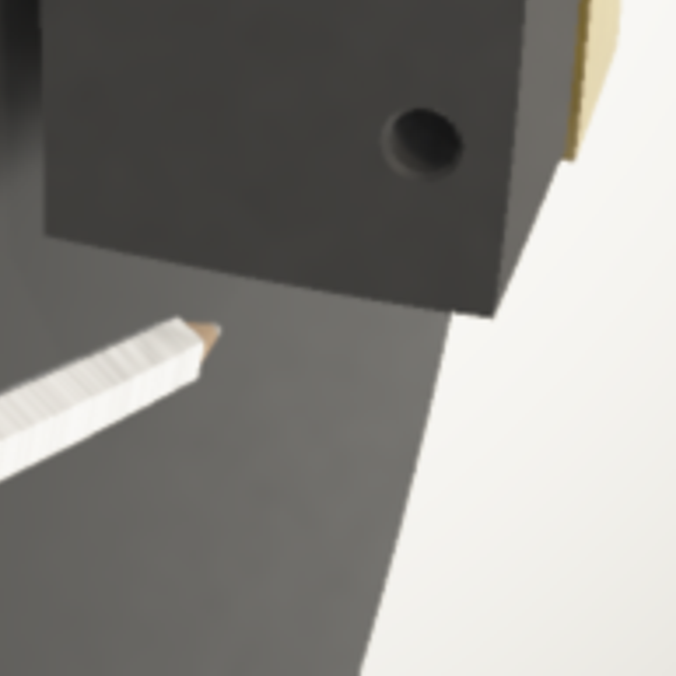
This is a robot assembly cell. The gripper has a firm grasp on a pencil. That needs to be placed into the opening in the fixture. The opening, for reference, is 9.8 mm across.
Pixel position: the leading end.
(218, 328)
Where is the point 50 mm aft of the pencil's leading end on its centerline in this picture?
(35, 417)
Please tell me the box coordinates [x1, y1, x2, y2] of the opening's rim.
[387, 112, 456, 176]
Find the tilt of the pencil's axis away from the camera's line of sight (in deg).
24 degrees
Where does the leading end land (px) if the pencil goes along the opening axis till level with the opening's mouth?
(294, 215)
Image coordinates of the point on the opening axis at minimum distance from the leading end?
(357, 258)
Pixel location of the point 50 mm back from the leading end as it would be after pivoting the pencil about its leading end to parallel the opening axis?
(36, 572)
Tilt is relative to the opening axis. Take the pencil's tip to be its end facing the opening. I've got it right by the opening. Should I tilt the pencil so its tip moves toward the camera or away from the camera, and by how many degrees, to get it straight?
Tip toward the camera, 19°
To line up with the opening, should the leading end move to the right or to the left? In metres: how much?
right, 0.0102 m
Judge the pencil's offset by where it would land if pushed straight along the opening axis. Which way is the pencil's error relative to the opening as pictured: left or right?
Left
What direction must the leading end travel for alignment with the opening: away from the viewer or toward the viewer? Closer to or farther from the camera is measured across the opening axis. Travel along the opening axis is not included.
toward
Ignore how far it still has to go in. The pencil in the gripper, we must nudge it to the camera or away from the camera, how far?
To the camera, 20.4 mm.
